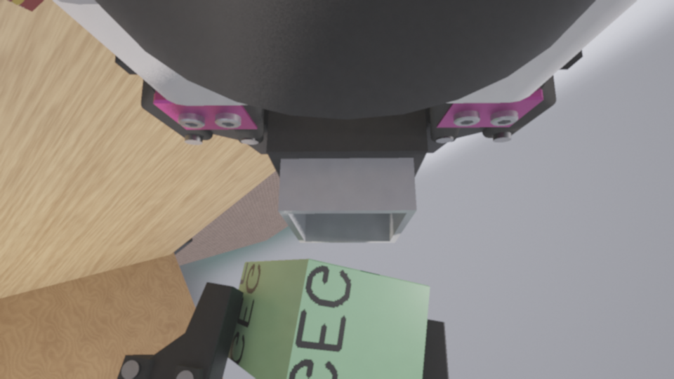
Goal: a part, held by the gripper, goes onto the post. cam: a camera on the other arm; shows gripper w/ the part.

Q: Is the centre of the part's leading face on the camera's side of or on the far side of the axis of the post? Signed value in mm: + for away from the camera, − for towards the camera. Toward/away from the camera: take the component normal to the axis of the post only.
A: 6
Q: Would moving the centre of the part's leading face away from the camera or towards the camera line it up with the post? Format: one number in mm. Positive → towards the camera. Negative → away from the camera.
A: 6
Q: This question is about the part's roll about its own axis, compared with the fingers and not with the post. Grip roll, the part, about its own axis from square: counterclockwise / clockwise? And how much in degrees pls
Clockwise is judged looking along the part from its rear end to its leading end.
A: clockwise, 32 deg
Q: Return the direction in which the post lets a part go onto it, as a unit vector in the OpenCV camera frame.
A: [0.00, -0.95, 0.32]
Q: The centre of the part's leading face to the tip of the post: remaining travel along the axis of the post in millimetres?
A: 12 mm
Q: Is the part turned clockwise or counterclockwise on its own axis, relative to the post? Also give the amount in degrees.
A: clockwise, 32 deg
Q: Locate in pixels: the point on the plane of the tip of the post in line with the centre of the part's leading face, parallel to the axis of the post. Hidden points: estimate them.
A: (327, 233)
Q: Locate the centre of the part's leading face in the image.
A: (327, 272)
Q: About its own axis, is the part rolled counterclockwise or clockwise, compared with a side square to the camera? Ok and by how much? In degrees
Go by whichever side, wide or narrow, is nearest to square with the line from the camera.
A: clockwise, 28 deg
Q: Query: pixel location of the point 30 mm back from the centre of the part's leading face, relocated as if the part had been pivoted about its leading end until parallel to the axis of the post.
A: (326, 377)
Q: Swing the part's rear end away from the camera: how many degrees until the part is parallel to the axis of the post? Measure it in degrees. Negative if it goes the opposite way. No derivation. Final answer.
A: -1
